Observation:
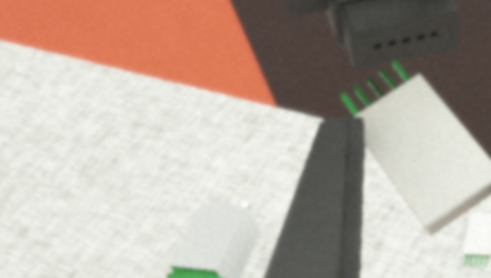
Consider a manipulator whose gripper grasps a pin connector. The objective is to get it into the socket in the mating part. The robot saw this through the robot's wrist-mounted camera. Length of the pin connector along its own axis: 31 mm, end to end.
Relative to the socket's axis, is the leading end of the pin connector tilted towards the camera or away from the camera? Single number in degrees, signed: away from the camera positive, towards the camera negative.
-3
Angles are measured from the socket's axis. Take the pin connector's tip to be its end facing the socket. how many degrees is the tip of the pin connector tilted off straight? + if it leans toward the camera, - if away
+3°
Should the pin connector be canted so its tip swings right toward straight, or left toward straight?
Right
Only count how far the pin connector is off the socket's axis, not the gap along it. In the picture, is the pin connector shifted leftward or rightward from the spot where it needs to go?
It's shifted leftward.
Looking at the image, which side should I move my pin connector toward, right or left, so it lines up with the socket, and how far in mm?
Right, 8.2 mm
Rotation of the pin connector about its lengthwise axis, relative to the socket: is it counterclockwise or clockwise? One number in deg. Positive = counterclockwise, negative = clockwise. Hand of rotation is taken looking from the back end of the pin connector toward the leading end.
+15
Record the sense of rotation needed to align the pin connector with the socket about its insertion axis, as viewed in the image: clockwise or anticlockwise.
clockwise
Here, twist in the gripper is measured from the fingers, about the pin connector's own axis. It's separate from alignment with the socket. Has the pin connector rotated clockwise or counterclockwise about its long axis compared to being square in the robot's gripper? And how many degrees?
counterclockwise, 15°
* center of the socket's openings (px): x=406, y=40
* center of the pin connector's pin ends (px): x=368, y=79
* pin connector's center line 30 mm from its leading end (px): x=464, y=203
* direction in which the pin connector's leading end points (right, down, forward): [-0.51, -0.63, 0.58]
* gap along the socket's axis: 5.9 mm
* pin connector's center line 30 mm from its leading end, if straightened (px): x=416, y=220
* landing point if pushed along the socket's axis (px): x=360, y=55
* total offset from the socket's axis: 8.2 mm
